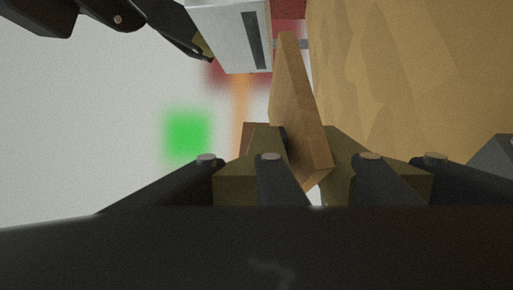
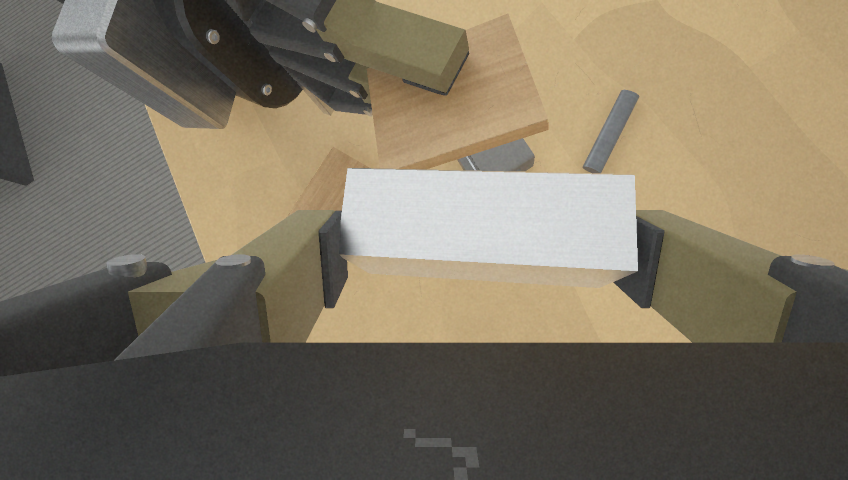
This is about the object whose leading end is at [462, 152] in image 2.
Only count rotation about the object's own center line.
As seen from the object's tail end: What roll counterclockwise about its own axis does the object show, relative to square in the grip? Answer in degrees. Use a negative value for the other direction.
-3
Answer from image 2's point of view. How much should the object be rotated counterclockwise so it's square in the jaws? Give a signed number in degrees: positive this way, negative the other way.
-3
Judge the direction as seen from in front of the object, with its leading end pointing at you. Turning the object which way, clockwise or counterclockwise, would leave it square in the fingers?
clockwise
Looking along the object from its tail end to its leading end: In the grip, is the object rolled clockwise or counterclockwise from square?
clockwise
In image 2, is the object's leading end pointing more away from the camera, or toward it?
toward
